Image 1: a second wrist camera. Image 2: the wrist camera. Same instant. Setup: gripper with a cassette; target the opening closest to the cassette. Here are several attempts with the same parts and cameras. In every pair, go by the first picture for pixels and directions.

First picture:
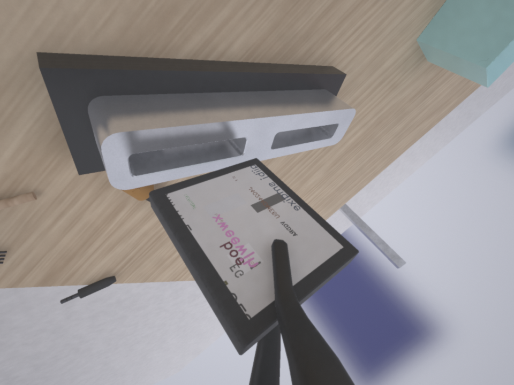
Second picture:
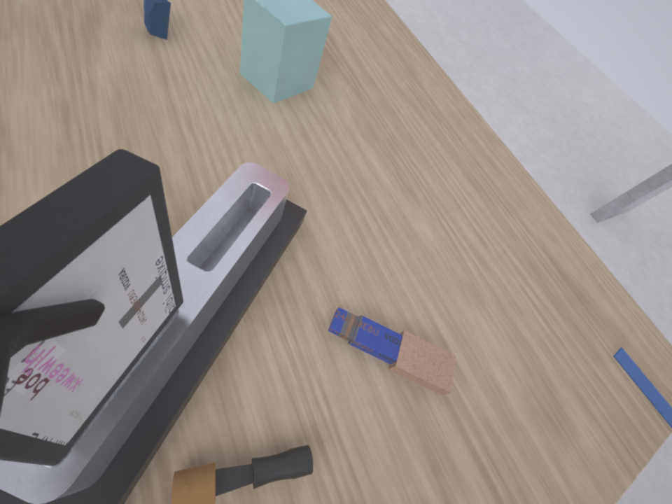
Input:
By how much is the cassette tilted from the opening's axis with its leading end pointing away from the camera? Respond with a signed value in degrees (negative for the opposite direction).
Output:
0
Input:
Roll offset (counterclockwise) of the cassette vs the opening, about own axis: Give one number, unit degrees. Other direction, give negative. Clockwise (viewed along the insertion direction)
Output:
2
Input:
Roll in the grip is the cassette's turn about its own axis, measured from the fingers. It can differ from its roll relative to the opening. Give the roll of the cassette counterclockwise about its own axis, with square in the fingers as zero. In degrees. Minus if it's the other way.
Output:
2
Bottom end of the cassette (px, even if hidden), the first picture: (209, 179)
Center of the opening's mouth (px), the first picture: (195, 155)
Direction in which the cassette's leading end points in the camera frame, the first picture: [-0.61, -0.62, 0.50]

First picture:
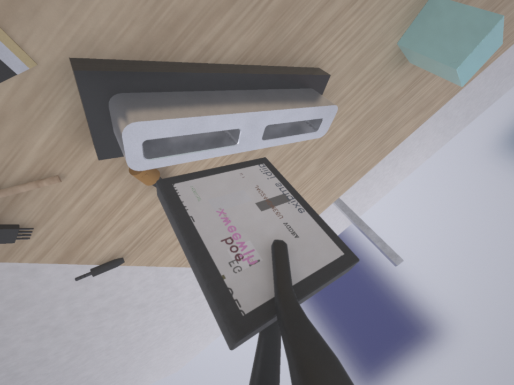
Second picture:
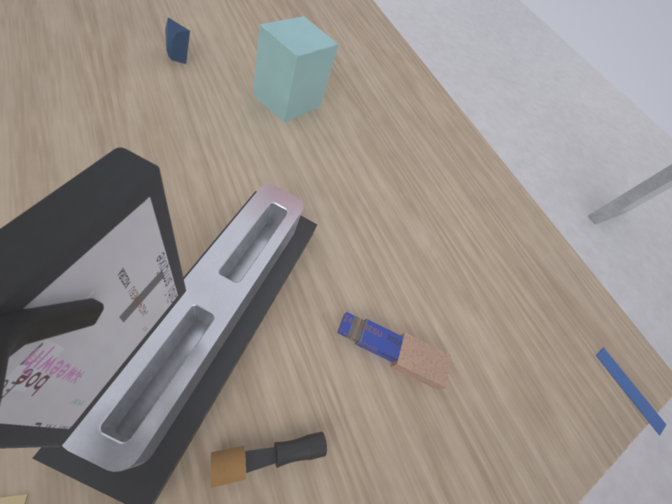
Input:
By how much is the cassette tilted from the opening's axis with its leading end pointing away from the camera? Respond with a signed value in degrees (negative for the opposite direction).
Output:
0
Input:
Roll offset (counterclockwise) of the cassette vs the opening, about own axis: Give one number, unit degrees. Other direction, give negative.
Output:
0
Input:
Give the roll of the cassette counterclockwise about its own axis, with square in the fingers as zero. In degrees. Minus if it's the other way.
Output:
0
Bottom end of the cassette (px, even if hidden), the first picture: (217, 174)
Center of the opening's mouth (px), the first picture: (196, 143)
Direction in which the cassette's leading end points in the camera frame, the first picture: [-0.53, -0.68, 0.51]
